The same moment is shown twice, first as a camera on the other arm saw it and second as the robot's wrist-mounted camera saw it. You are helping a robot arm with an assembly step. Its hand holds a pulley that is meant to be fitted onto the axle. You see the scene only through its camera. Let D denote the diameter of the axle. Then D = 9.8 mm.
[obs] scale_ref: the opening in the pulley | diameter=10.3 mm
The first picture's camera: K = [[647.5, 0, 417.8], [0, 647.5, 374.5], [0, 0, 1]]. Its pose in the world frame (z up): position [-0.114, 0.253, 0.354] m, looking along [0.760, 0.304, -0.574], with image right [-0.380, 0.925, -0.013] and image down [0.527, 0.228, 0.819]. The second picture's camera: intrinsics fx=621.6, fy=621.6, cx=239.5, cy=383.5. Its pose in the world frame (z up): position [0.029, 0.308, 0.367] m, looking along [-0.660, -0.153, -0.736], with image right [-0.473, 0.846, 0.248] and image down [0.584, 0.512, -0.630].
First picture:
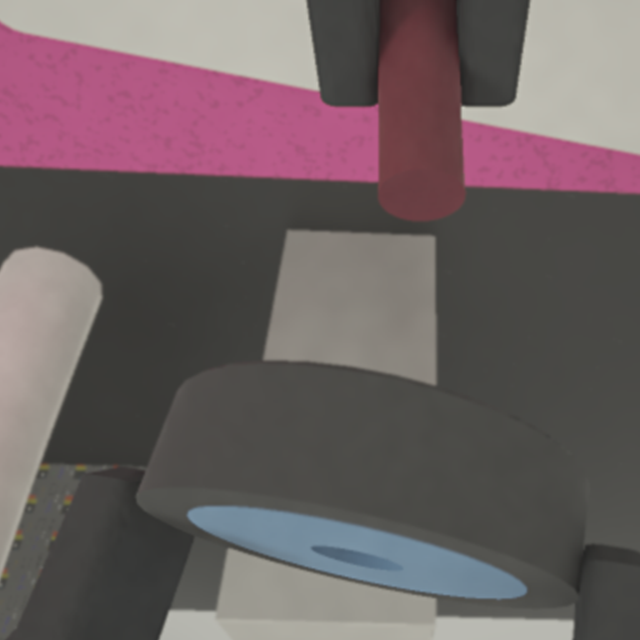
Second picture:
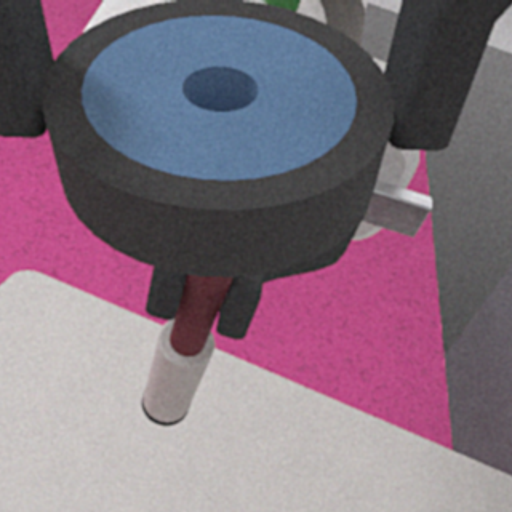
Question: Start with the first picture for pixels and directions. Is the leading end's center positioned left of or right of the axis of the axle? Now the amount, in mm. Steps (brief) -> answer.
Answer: Leading end at (382, 453), axle at (421, 196)
Gap along the axis ≈ 26.6 mm
Pushed straight on, it lands at (382, 252)
Its miss has a component of 39.4 px left
Scale that way ≈ 8.26 px/mm
Offset = 39.4 / 8.26 = 4.8 mm
Answer: Left, 4.8 mm

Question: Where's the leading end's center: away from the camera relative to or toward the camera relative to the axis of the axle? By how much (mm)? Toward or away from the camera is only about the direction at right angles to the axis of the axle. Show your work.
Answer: The first picture: leading end at (382, 453), axle at (421, 196)
The second picture: leading end at (219, 163), axle at (227, 224)
Let g be the gap along the axis, d the offset away from the first picture's camera, and s the offset to the right in the first picture
s ≈ -4.8 mm
In the first picture it looks 28.6 mm out along the axis: 0.82 g + 0.57 d + 0.02 s = 28.6
In the second picture it looks 7.9 mm out along the axis: 0.65 g - 0.76 d + 0.04 s = 7.9
Solving: g = 26.6 mm, d = 12.1 mm
Answer: Away, 12.1 mm

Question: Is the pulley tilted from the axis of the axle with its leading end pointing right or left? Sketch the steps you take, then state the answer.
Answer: Leading end at (382, 453)
10 mm back along its center line: (361, 538)
If it were straight, that would be at (381, 541)
The difference has a component of 19.6 px left
At about 9.09 px/mm, that's 19.6 / 9.09 = 2.2 mm
Its back end leans asin(2.2 / 10) = 13° that way, so its leading end points right
Answer: Right

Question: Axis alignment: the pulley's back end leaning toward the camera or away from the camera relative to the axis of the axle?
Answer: Toward
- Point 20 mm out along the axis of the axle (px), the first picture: (425, 363)
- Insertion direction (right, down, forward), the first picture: [-0.02, -0.94, 0.34]
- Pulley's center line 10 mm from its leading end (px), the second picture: (220, 103)
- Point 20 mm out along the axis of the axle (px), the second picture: (253, 150)
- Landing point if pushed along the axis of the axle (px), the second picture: (190, 264)

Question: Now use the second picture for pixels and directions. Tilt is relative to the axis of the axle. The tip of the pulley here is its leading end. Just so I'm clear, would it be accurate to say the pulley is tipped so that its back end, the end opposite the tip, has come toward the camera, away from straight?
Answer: No
